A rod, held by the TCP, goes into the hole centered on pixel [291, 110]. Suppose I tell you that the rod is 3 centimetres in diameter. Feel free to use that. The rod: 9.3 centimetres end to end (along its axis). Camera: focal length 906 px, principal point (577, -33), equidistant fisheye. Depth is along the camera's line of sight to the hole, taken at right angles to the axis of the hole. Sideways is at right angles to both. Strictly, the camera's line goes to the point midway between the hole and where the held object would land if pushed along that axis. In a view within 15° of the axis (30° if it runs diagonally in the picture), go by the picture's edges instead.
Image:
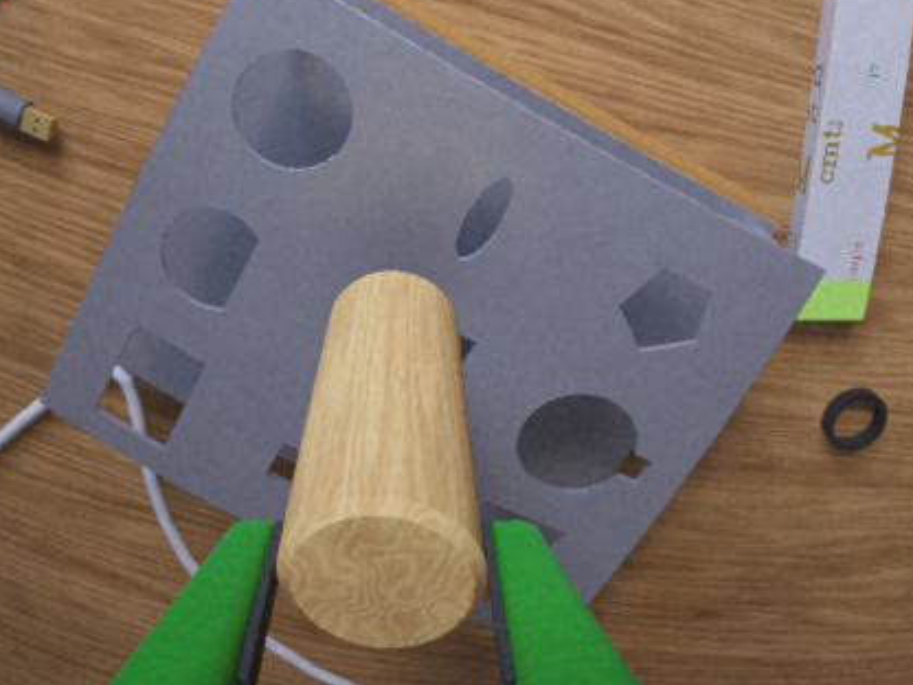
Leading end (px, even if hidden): (394, 327)
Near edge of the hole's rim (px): (316, 55)
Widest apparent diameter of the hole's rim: 125 px
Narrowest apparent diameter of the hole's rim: 117 px
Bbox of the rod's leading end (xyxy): [338, 276, 449, 375]
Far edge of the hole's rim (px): (268, 164)
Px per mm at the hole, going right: 3.9
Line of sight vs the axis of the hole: 16°
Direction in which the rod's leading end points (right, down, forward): [-0.16, -0.03, 0.99]
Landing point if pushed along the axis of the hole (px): (402, 284)
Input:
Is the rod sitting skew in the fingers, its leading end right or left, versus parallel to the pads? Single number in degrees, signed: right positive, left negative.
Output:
0
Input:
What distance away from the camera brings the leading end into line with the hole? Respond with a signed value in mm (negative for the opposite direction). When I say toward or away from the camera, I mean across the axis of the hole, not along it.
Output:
-29.8
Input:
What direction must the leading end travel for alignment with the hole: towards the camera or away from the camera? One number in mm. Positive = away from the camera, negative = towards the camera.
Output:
-29.8
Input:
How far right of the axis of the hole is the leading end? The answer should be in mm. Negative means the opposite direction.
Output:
44.3
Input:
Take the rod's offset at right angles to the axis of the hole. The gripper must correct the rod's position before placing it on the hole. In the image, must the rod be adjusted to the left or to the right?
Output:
To the left
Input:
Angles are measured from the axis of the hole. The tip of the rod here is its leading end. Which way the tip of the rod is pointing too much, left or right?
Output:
It points too much to the left.
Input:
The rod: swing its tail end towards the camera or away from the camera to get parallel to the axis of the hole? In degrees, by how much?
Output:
Away, 1°
